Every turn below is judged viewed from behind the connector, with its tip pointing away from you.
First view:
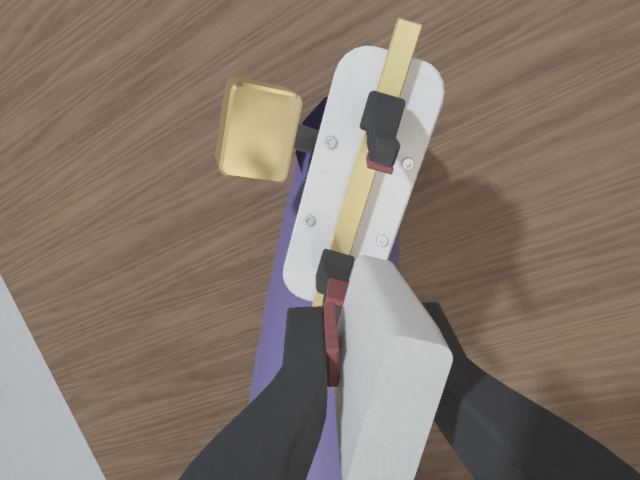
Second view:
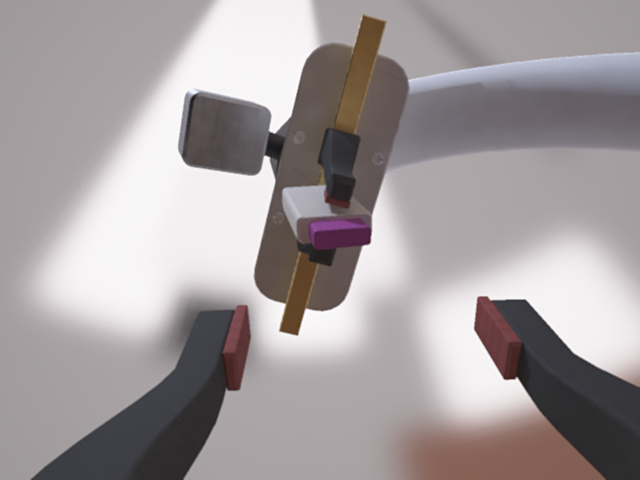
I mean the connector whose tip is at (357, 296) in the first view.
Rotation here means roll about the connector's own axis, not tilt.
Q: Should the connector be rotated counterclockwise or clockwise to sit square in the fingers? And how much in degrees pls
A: 16 degrees counterclockwise
